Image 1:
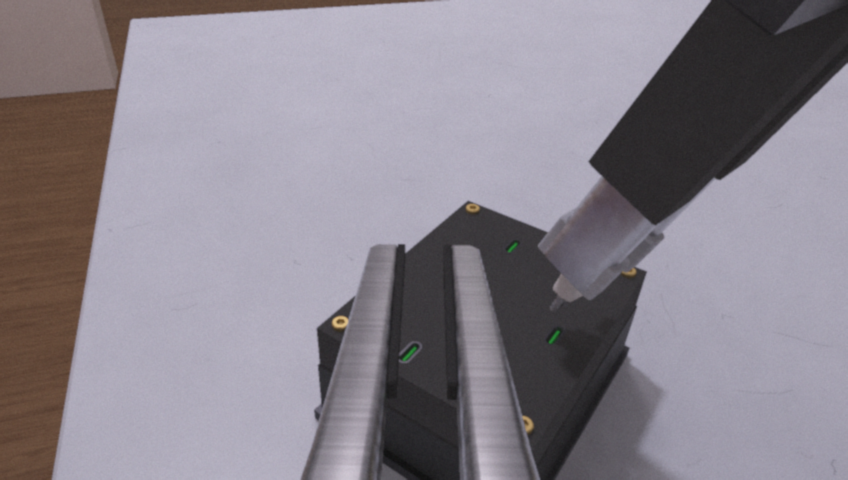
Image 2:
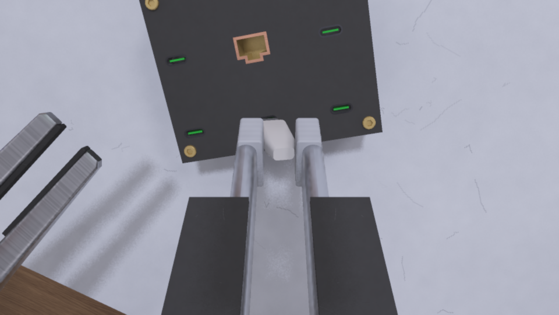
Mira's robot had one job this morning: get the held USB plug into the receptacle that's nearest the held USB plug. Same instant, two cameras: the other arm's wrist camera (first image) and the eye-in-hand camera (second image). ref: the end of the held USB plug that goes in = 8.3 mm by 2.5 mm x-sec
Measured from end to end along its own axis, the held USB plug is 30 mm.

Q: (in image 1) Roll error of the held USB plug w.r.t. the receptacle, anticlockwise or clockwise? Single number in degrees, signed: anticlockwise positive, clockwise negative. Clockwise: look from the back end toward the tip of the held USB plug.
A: -11
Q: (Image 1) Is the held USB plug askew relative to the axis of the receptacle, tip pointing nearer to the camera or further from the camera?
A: nearer
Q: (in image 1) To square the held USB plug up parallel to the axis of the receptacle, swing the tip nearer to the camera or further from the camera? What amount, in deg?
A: further, 9°
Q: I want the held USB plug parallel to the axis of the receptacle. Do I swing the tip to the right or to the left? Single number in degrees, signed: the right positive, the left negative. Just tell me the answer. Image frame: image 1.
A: 17
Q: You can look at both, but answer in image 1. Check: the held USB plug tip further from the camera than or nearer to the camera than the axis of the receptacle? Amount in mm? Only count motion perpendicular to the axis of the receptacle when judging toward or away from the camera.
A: further, 2.8 mm
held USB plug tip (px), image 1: (557, 308)
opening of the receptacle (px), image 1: (554, 335)
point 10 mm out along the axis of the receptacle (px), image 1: (559, 312)
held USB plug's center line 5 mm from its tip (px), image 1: (564, 296)
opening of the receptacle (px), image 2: (266, 121)
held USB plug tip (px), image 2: (268, 120)
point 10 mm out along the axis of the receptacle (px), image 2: (264, 126)
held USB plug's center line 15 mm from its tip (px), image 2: (275, 136)
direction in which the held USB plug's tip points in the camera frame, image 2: [-0.20, -0.48, 0.85]
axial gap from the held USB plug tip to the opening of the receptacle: 9.1 mm
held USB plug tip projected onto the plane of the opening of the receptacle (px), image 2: (270, 116)
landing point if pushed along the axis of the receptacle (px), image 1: (552, 328)
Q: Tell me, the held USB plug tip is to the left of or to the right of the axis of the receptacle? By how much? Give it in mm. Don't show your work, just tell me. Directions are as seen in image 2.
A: right, 2.1 mm
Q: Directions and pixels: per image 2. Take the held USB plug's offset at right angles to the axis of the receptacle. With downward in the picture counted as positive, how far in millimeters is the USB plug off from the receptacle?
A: -2.2 mm
